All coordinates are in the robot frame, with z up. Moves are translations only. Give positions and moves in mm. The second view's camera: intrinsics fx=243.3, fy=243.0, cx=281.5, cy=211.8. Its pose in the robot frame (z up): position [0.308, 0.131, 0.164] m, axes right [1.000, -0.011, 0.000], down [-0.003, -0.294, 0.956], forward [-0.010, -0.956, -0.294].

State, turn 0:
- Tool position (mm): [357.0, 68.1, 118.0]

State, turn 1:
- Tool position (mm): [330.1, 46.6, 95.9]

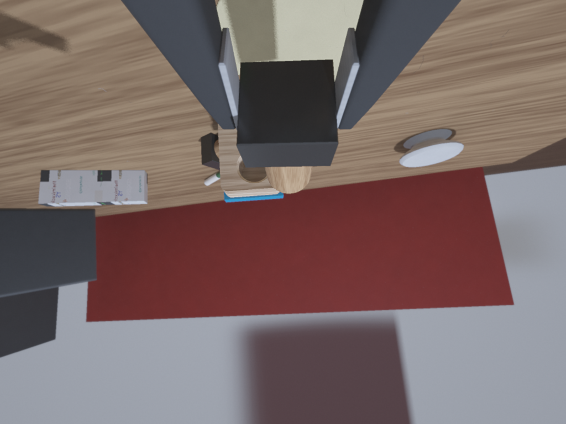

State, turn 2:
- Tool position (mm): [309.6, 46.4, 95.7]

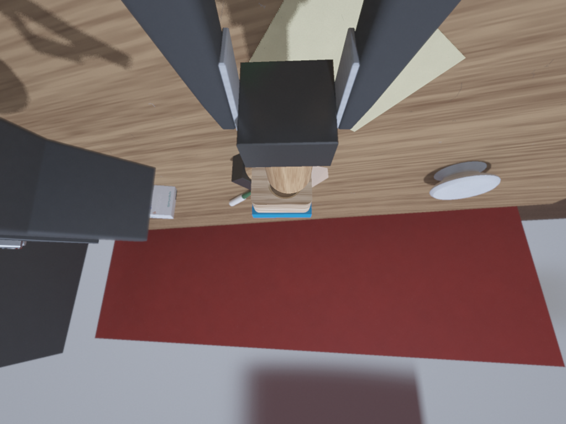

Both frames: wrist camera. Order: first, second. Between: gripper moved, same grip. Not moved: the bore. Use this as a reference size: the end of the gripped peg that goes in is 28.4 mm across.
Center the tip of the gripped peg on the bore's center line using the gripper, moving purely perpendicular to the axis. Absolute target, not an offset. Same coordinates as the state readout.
[307.5, 46.4, 73.3]

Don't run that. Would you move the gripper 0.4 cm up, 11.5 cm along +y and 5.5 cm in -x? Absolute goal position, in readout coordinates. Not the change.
[254.6, 161.4, 99.7]

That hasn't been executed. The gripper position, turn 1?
[330.1, 46.6, 95.9]
